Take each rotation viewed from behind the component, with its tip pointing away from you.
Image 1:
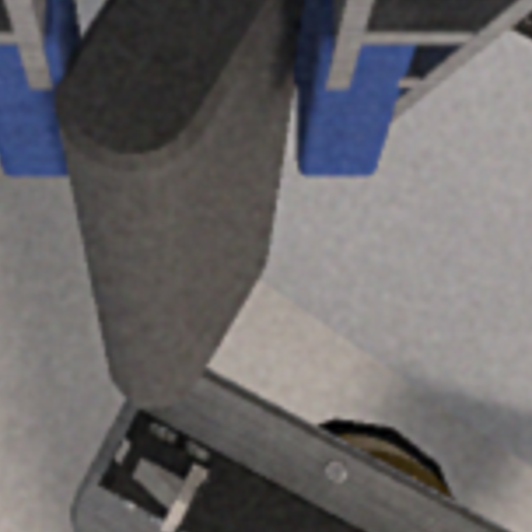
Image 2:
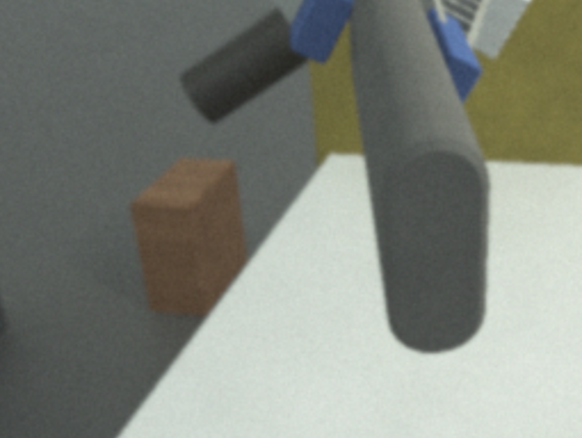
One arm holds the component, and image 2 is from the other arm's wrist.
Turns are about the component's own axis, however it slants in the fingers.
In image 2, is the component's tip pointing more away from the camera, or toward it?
toward
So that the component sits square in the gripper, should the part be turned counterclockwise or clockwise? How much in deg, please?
30.5° counterclockwise
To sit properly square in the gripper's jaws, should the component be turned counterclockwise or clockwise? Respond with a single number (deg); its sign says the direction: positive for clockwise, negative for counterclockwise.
-30.5
